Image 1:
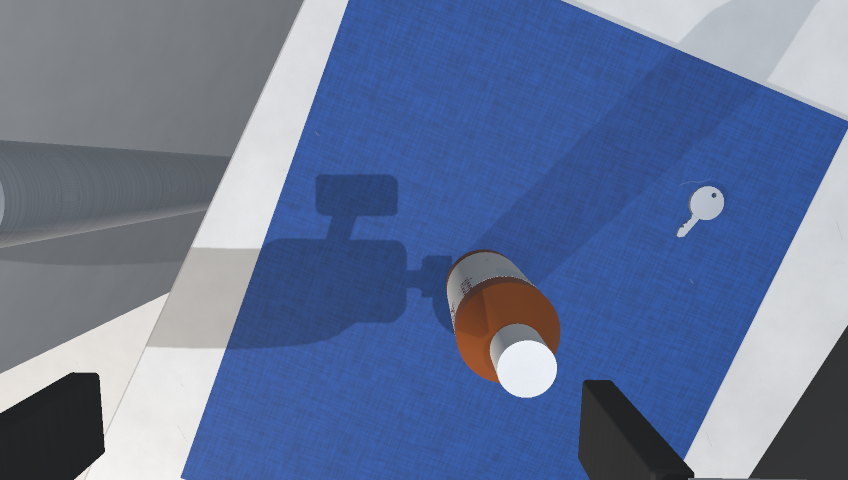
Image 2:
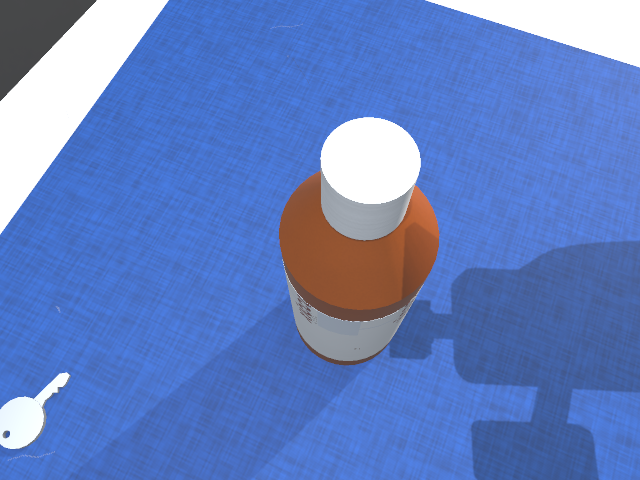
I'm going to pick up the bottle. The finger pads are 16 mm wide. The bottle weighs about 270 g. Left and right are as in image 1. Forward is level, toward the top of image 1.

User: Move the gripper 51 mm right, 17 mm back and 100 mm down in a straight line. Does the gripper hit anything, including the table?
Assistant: No.
